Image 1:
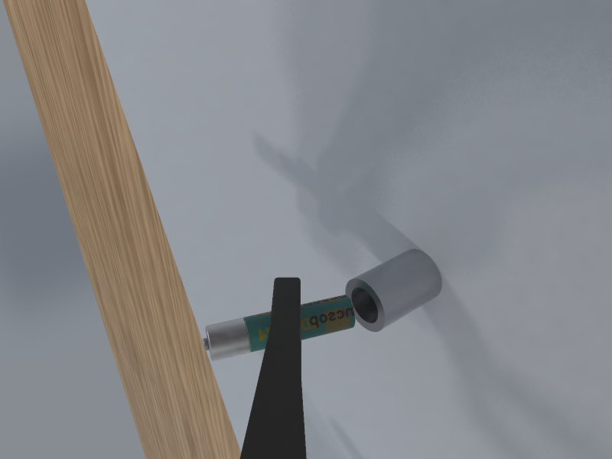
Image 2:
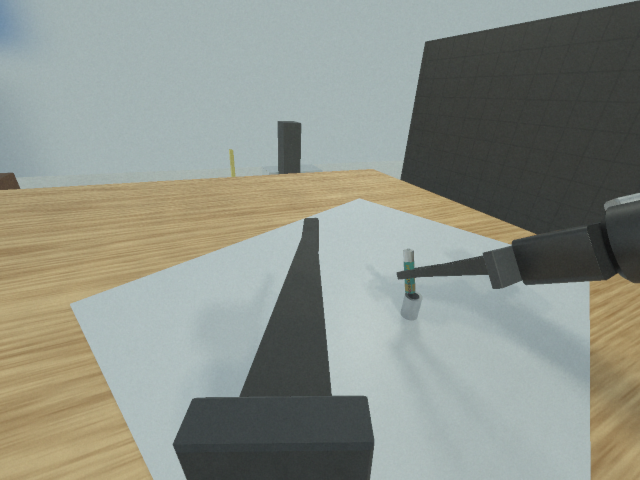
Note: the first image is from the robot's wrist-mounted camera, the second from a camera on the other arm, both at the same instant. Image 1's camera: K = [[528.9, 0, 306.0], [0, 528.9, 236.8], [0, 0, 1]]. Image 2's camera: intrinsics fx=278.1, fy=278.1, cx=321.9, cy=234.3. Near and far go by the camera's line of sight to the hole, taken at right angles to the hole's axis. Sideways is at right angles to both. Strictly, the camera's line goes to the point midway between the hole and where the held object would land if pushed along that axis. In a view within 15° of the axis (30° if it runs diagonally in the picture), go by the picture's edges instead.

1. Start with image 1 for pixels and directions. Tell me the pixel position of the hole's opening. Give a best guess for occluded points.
(364,305)
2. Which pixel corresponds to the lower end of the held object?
(349,311)
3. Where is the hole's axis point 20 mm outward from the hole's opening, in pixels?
(313,334)
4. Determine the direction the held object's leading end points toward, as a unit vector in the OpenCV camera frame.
[0.95, -0.18, 0.24]
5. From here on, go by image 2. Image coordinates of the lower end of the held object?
(410,291)
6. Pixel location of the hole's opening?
(413,295)
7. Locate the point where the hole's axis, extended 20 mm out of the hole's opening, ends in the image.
(417,279)
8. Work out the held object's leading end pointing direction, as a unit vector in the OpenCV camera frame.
[0.09, 0.99, 0.14]
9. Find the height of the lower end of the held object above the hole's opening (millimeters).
3 mm
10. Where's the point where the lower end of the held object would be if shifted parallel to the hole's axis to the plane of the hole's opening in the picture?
(409,294)
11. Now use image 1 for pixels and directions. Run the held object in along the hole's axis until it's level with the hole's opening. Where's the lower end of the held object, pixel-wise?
(357,306)
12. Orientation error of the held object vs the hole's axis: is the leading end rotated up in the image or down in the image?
down
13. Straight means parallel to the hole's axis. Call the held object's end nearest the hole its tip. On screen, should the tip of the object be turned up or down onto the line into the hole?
up
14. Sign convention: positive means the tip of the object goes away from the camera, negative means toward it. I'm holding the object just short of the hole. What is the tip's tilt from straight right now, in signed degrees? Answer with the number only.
-13
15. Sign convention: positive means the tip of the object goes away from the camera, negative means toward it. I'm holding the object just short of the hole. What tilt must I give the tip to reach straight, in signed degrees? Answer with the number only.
13
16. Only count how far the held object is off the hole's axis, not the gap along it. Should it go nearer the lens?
Yes
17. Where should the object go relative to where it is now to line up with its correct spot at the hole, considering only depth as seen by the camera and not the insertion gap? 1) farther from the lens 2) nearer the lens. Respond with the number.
2
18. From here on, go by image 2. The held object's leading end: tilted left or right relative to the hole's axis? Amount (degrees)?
right, 15°
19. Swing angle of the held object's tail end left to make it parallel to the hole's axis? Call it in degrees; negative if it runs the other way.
-15
